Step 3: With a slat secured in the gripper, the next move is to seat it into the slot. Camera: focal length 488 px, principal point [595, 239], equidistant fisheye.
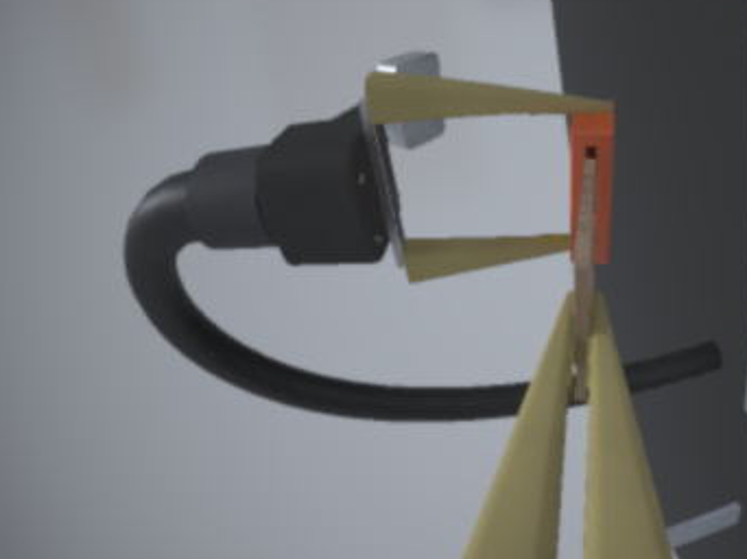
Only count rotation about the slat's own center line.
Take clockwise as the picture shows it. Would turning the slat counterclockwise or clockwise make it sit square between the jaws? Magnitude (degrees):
0 deg
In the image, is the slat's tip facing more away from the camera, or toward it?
away
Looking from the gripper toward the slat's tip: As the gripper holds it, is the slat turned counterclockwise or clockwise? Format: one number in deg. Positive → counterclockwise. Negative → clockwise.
0
